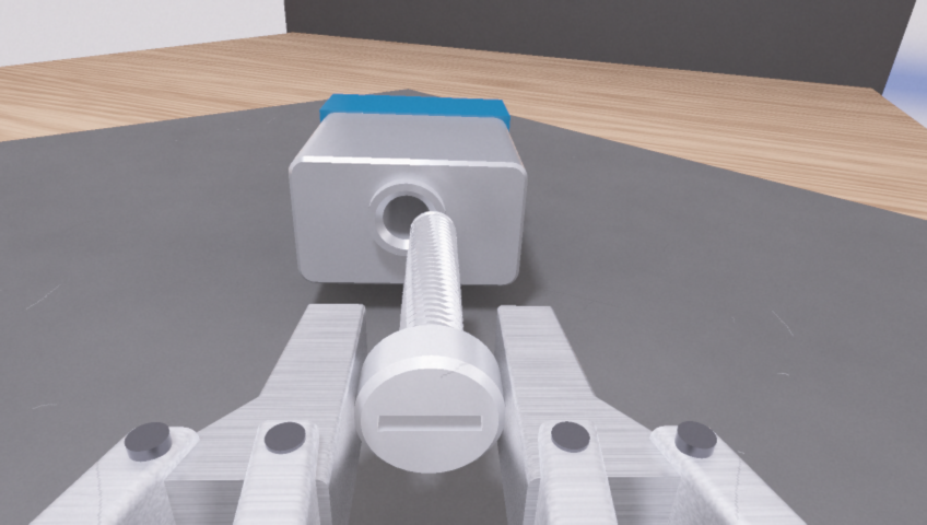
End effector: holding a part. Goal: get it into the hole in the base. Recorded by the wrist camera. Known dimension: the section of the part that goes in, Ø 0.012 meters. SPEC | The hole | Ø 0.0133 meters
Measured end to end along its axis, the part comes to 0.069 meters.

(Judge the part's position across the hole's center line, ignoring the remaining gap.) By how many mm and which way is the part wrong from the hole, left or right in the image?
7.1 mm right
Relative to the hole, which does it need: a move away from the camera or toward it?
away
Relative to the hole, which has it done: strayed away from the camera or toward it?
toward
